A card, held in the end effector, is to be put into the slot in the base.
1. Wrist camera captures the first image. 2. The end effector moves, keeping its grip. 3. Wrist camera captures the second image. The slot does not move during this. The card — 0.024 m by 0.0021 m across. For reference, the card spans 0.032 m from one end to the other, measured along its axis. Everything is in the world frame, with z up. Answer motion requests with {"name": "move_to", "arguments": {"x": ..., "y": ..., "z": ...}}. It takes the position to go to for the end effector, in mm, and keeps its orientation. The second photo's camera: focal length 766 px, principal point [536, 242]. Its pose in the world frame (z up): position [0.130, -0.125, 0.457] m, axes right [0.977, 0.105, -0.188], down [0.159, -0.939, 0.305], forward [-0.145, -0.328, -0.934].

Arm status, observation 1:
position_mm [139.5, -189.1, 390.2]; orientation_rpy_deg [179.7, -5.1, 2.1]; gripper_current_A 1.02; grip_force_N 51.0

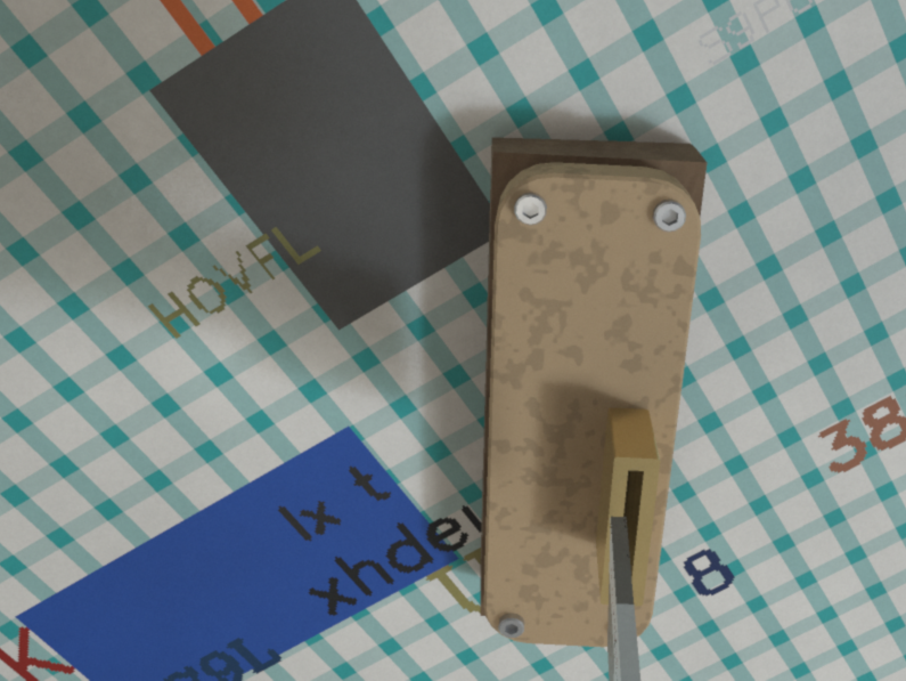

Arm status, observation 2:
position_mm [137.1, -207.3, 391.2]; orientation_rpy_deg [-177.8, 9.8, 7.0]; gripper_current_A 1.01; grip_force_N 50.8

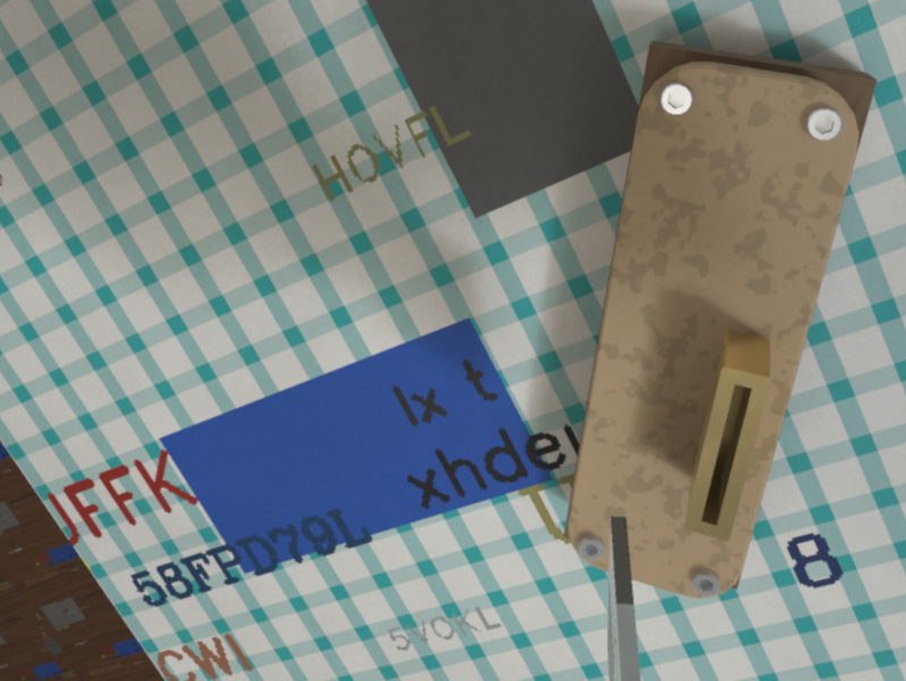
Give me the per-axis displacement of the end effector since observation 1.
[-2.4, -18.2, 1.0]

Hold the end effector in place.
{"name": "move_to", "arguments": {"x": 137.1, "y": -207.3, "z": 391.2}}
